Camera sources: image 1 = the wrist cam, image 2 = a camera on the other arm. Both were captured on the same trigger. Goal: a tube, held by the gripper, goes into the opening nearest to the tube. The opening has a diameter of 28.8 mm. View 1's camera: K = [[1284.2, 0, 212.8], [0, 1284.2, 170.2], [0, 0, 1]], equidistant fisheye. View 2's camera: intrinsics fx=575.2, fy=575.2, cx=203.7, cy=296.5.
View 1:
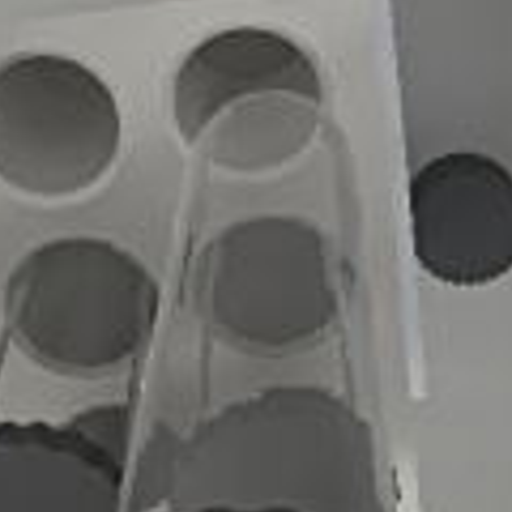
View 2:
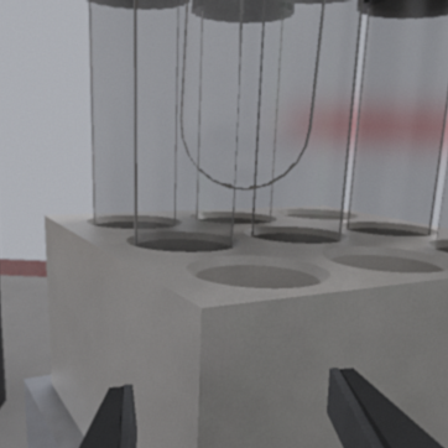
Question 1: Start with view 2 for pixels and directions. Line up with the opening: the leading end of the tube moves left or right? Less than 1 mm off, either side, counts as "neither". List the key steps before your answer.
Leading end at (240, 188), opening at (257, 270)
Gap along the axis ≈ 18.2 mm
Pushed straight in, it lands at (236, 269)
Its miss has a component of 21.3 px left
Scale that way ≈ 4.4 px/mm
Offset = 21.3 / 4.4 = 4.8 mm
So: Right

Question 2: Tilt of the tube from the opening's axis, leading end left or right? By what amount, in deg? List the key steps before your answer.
Leading end at (240, 188)
30 mm back along its center line: (252, 41)
If it were straight, that would be at (247, 40)
The difference has a component of 5.0 px right
At about 4.87 px/mm, that's 5.0 / 4.87 = 1.0 mm
Its back end leans asin(1.0 / 30) = 2° that way, so its leading end points left
So: Left, 2 deg
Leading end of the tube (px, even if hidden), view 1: (273, 146)
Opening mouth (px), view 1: (247, 103)
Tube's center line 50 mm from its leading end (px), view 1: (268, 267)
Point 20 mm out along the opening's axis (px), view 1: (248, 139)
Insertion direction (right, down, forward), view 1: [0.02, -0.36, 0.93]
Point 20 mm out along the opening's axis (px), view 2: (262, 180)
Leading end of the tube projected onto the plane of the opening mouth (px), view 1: (270, 113)

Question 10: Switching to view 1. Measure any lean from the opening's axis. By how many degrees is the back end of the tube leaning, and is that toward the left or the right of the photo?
2°, toward the left.

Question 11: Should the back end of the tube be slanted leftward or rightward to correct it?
It should be slanted rightward.

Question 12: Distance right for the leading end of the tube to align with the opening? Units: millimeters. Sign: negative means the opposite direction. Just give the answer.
-4.4
